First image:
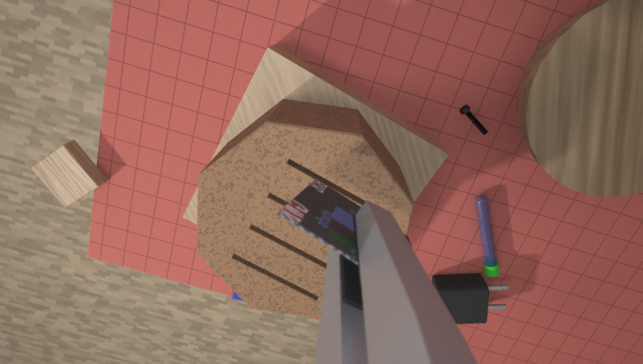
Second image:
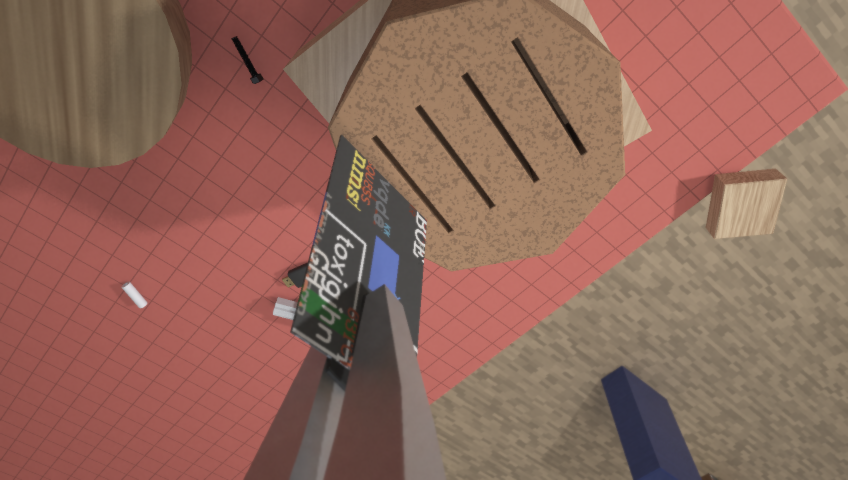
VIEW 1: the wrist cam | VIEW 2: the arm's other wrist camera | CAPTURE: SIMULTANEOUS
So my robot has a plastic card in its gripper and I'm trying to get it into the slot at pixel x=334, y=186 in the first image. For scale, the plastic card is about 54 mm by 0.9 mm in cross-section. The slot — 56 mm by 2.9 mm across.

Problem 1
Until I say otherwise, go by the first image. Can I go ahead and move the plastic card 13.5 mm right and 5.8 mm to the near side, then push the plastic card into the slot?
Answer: Not yet. That move goes the wrong way. Swing the plastic card's rear end 4° right and 14° to the far side, pivoting on its tip. Move the plastic card 13.5 mm left and 5.8 mm to the near side. Then guide it straight in.

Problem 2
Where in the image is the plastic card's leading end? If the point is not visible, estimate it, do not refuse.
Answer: (361,207)

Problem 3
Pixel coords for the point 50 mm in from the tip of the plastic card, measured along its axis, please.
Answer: (358,232)

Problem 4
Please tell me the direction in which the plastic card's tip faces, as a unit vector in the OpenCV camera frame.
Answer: [0.12, -0.12, 0.99]

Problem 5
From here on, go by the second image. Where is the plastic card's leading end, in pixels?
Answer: (386,180)

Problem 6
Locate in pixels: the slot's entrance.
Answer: (414,186)

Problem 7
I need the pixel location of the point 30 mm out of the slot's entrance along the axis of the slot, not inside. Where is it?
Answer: (411,223)

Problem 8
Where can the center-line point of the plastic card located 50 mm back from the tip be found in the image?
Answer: (371,279)

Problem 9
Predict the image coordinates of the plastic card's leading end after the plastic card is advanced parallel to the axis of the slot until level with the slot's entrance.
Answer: (389,164)

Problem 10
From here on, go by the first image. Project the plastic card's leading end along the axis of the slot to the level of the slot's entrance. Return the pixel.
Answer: (360,196)
